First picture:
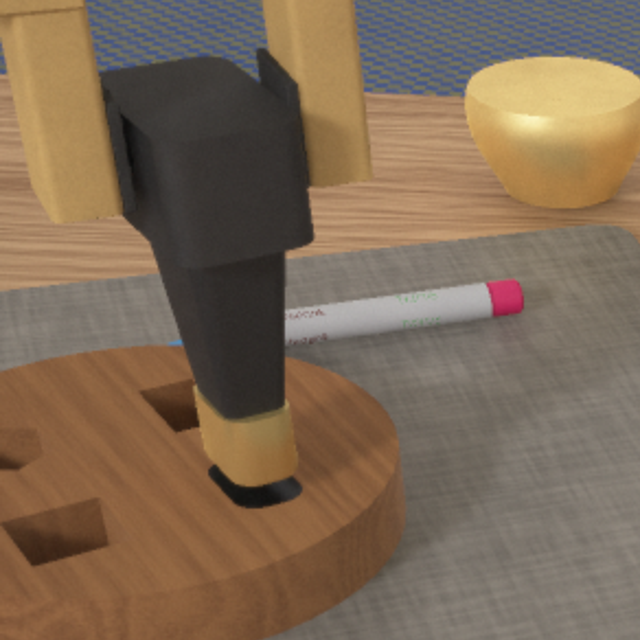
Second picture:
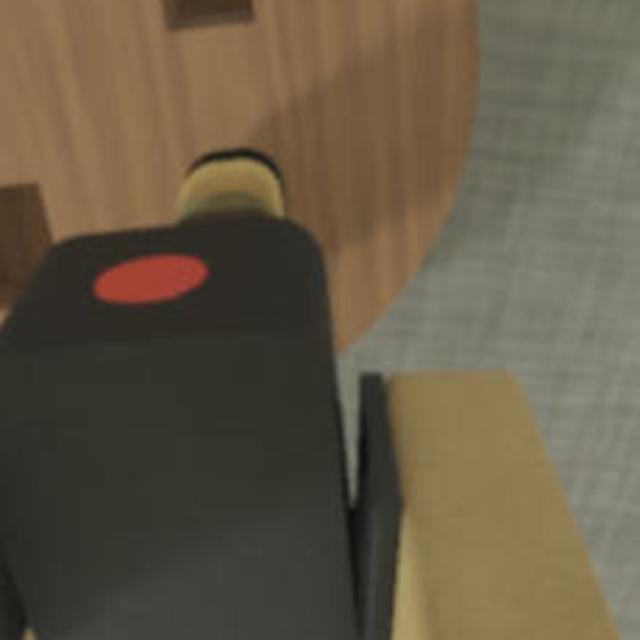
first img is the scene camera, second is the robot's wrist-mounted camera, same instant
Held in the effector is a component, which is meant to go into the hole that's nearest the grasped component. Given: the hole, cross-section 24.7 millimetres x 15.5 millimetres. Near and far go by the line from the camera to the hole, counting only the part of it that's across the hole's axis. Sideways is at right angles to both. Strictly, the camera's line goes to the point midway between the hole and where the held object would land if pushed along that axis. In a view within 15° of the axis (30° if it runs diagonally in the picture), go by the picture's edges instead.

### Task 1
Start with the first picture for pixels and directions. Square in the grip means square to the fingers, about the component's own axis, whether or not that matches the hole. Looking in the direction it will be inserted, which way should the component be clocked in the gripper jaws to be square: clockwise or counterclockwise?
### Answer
Clockwise
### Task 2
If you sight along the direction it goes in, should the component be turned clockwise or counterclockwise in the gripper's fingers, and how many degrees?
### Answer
Clockwise, 7 degrees
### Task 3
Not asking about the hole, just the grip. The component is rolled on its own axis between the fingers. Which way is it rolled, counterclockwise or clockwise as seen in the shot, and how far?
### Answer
Counterclockwise, 7°
